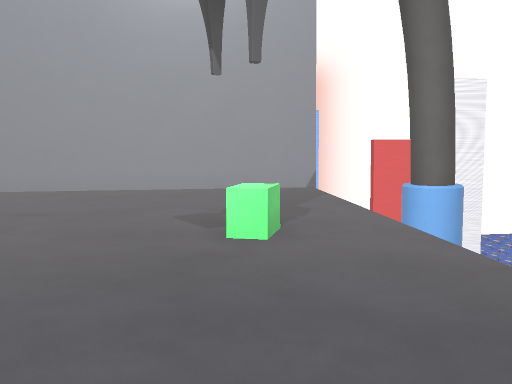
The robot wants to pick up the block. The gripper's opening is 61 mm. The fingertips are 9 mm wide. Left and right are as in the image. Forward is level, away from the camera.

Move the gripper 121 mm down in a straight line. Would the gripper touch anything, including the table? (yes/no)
no
